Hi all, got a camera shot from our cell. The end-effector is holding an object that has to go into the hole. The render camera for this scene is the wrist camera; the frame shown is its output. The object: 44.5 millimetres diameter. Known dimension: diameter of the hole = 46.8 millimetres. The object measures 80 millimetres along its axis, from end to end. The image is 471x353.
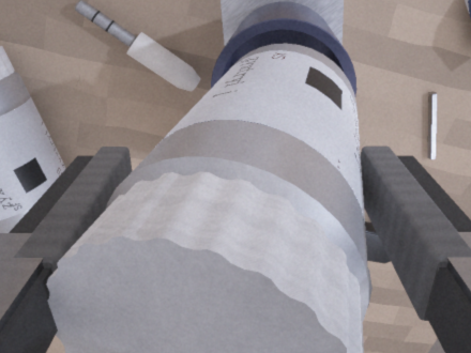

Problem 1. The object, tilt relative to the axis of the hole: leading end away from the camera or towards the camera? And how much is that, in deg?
Towards, 1°

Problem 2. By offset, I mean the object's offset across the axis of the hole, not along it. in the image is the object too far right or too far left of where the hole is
too far right

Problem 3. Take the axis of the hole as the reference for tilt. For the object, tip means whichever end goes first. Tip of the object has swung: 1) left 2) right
2

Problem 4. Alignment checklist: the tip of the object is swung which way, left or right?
right
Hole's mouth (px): x=282, y=92
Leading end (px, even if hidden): x=286, y=108
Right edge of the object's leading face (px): x=349, y=112
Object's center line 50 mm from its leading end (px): x=248, y=208
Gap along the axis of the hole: 16.5 mm
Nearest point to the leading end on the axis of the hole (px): x=282, y=109
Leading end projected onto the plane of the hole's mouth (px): x=285, y=91
